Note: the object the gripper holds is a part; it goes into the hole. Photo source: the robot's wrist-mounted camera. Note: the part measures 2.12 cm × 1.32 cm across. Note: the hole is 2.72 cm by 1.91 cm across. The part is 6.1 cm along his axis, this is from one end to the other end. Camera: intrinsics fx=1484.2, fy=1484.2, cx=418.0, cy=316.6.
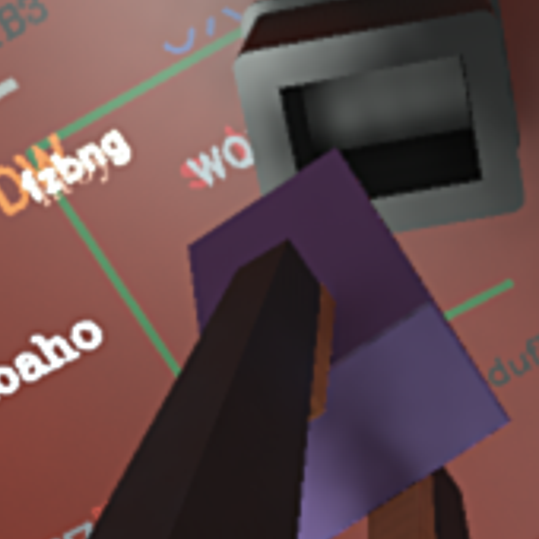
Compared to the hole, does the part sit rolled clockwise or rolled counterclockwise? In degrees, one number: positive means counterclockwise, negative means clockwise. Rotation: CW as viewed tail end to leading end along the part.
22
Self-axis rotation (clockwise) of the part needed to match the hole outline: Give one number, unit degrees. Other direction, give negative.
22
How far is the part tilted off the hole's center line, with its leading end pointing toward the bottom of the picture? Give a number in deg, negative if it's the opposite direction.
3
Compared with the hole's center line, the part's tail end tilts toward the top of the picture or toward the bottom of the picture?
Up
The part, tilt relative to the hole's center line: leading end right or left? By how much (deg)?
Left, 9 degrees
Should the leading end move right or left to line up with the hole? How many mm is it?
Right, 10.7 mm
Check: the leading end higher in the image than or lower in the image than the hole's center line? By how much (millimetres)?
Lower, 2.1 mm
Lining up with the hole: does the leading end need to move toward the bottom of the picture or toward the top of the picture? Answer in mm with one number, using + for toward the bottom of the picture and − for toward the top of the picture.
-2.1
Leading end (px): (291, 240)
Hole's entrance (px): (381, 134)
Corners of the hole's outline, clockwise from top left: (278, 87), (462, 55), (483, 180), (304, 211)
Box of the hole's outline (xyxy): [278, 55, 483, 211]
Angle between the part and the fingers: 10 degrees
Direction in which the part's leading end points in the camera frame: [-0.18, -0.31, 0.93]
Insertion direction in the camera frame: [-0.02, -0.36, 0.93]
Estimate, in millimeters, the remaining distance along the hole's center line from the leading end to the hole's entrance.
Can't tell exactly when looking along the axis: roughly 33 to 56 mm. A side view would help.
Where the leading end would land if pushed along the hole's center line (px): (309, 148)
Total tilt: 10 degrees
